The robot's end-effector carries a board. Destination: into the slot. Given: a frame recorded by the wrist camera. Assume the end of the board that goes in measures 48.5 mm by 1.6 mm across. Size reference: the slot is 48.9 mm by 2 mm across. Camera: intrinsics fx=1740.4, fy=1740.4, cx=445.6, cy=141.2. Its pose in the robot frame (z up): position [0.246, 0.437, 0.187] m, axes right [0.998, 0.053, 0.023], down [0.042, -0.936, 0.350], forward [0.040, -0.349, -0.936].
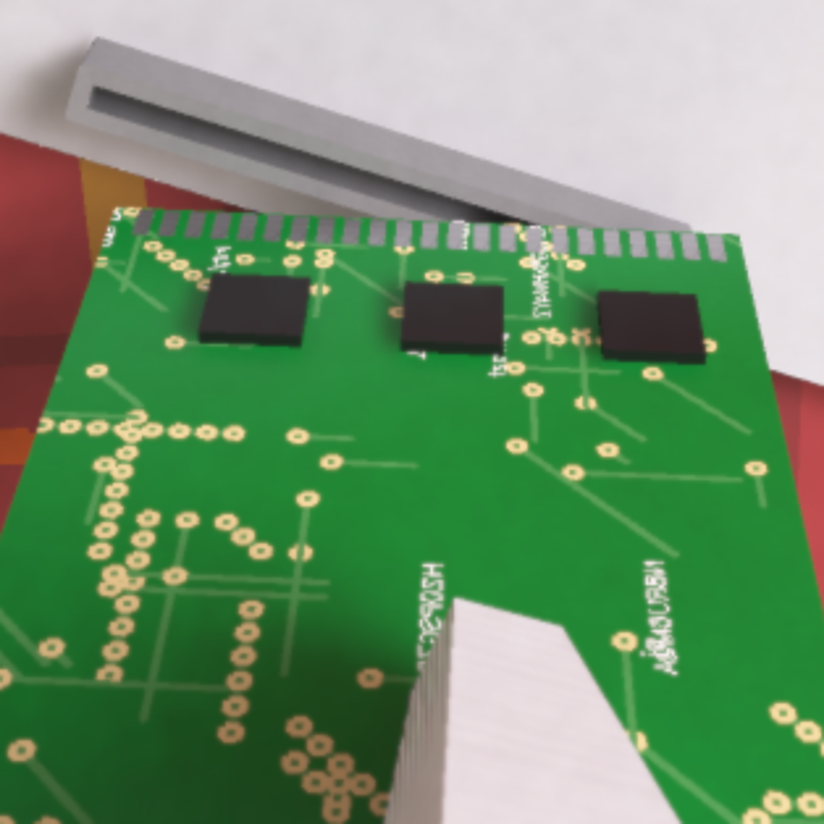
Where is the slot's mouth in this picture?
(391, 190)

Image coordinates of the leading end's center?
(427, 228)

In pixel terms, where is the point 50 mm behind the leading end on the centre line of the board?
(396, 738)

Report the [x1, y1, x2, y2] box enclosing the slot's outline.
[88, 85, 681, 290]

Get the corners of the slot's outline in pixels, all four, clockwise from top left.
(94, 85), (681, 269), (672, 290), (88, 108)

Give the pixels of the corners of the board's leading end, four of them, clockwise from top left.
(122, 206), (732, 232), (730, 249), (123, 223)

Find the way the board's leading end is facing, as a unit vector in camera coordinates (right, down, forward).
[0.02, -0.50, 0.87]

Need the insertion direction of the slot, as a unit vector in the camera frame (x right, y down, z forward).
[-0.02, -0.35, 0.94]

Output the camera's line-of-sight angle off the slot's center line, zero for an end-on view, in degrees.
22°

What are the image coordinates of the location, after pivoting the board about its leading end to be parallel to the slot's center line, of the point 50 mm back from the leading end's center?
(439, 615)

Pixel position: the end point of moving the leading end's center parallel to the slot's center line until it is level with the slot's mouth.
(426, 216)

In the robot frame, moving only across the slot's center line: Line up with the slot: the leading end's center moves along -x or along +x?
-x

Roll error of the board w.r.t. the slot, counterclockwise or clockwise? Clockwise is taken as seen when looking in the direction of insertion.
Counterclockwise

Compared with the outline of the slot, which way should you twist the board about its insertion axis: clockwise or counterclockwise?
Twist it clockwise.

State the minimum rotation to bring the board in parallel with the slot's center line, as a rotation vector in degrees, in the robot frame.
[-10, 2, 0]

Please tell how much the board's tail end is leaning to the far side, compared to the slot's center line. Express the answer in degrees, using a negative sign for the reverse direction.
10

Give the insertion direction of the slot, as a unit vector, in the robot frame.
[0.00, 0.00, -1.00]

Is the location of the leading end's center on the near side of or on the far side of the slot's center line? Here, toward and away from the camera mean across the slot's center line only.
Far side

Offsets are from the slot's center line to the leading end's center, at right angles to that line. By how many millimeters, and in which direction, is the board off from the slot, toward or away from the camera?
2 mm away from the camera

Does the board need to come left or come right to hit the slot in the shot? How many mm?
Left, 3 mm

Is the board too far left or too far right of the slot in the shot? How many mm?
Right, 3 mm

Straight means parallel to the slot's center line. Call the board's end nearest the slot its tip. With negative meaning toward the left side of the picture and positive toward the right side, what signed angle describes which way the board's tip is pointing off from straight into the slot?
+3°

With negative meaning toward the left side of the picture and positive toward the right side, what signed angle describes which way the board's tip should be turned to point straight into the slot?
-3°

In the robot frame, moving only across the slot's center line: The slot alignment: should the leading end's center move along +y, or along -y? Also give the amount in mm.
+y, 2 mm
